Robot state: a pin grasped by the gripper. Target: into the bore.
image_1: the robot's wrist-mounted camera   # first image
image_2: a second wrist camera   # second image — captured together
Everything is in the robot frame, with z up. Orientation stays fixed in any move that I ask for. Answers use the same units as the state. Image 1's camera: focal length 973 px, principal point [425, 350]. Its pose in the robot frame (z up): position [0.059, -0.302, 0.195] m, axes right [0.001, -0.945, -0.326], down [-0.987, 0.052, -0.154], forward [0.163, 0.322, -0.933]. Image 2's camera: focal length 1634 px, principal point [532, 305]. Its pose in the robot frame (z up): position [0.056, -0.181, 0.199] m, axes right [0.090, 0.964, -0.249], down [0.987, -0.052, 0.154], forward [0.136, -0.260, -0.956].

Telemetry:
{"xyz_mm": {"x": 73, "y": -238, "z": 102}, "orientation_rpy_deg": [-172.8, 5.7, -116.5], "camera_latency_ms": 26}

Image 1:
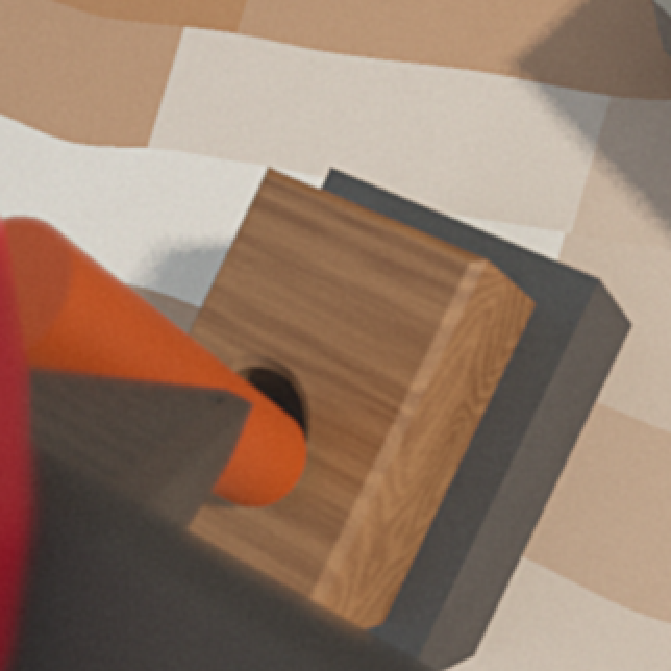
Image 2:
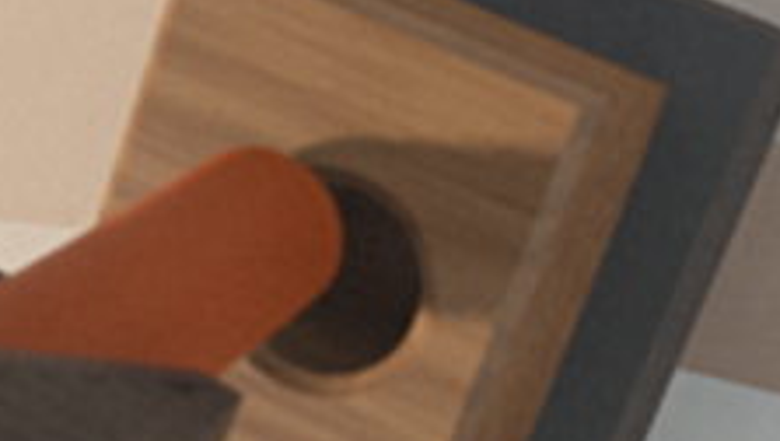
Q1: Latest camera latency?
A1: 26 ms
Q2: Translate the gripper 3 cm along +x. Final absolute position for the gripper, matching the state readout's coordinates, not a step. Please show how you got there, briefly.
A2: Now at {"x": 73, "y": -238, "z": 102}
Move by {"x": 30, "y": 0, "z": 0}
x: 73 + 30 = 103
y: -238 + 0 = -238
z: 102 + 0 = 102
Answer: {"x": 103, "y": -238, "z": 102}
